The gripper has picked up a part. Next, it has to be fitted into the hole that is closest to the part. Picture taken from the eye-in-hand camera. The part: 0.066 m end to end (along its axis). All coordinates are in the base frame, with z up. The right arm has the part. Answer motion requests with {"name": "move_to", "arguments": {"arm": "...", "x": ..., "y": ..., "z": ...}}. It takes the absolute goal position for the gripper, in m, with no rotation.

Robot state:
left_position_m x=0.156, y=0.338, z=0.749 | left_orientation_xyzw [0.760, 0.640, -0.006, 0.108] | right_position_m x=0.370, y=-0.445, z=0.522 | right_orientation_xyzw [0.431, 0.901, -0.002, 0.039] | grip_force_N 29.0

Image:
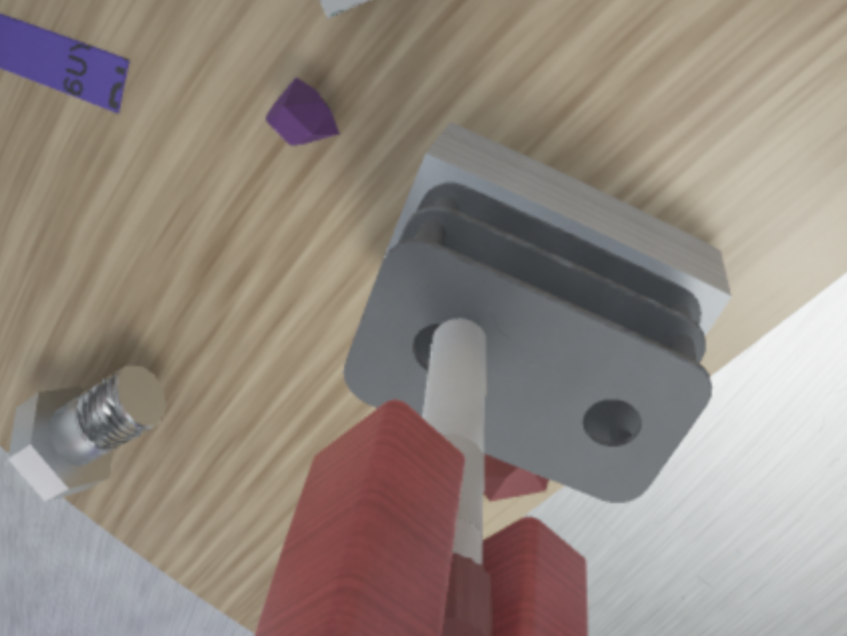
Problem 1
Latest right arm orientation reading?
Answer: [0.431, 0.901, -0.002, 0.039]

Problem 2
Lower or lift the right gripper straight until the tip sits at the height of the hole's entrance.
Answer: {"name": "move_to", "arguments": {"arm": "right", "x": 0.370, "y": -0.445, "z": 0.521}}
